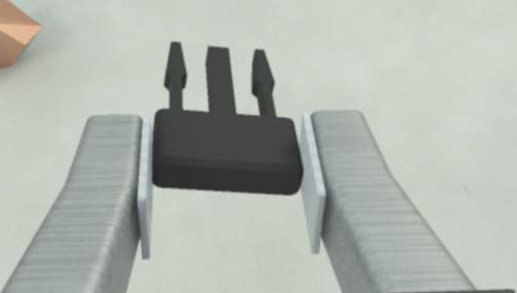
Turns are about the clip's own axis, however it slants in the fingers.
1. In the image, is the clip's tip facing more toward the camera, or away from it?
away
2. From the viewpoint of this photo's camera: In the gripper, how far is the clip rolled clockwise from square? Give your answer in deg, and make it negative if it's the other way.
8
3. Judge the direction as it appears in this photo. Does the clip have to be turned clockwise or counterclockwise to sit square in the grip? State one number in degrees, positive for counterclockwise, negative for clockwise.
8
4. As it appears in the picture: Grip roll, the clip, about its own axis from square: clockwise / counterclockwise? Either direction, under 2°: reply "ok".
clockwise
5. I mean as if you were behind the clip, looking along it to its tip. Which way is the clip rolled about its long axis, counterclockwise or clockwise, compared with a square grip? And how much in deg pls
clockwise, 8°
